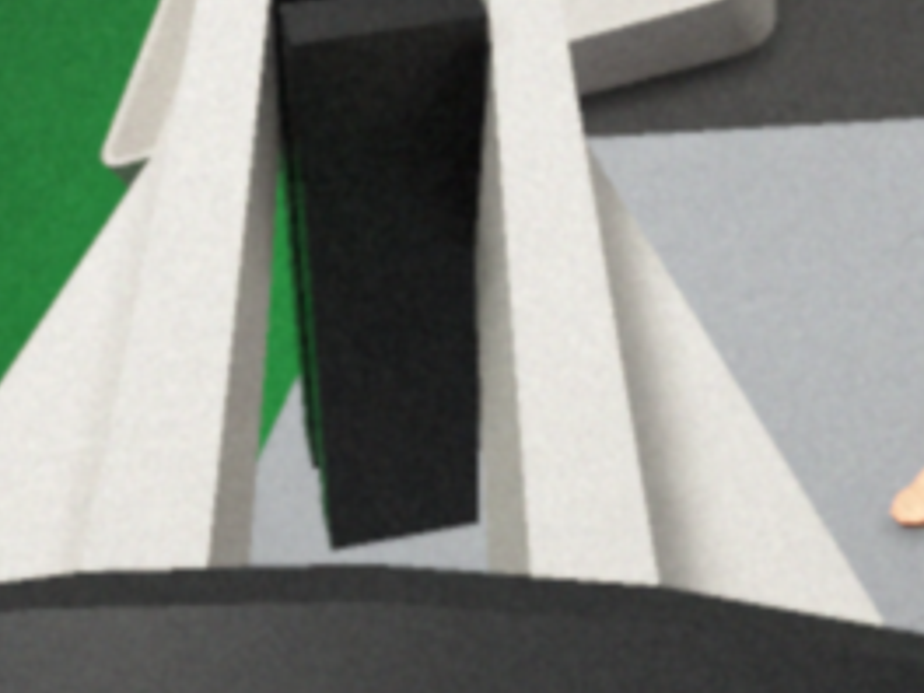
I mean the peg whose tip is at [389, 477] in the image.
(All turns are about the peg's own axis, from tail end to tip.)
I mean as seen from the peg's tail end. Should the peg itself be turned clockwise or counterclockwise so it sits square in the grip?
Clockwise

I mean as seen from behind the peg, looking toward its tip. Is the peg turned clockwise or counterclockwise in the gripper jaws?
Counterclockwise

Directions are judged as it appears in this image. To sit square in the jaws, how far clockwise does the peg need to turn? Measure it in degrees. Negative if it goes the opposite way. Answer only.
13

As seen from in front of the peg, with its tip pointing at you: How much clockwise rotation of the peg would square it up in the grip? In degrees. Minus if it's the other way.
-13
